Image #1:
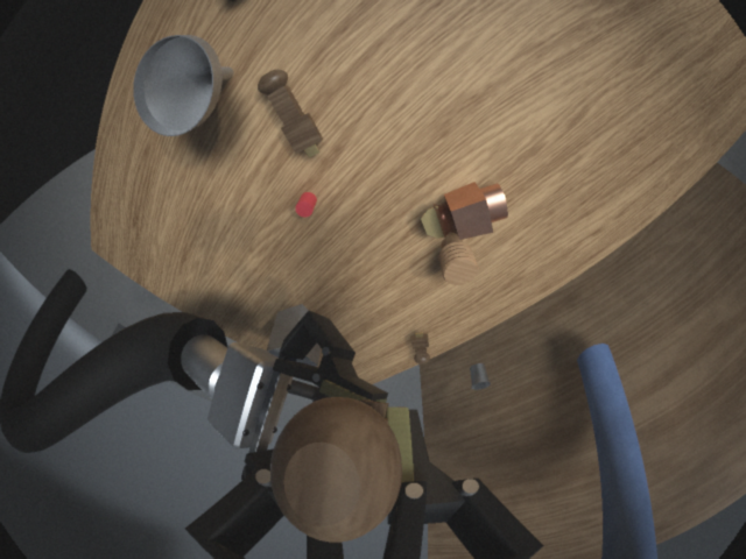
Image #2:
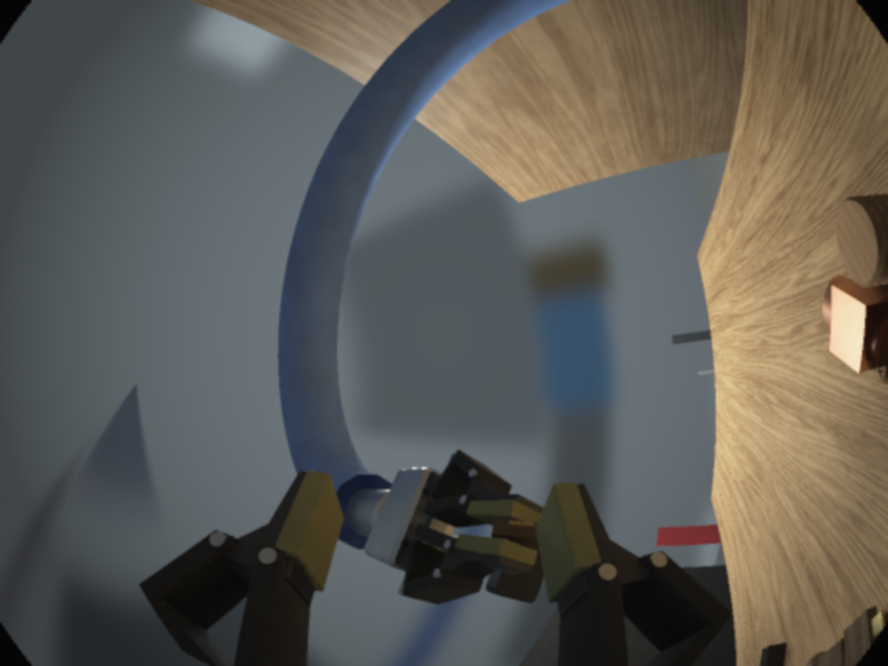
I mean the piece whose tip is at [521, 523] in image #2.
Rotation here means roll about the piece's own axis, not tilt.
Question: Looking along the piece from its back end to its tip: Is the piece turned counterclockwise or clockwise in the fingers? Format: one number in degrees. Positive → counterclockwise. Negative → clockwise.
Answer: -7
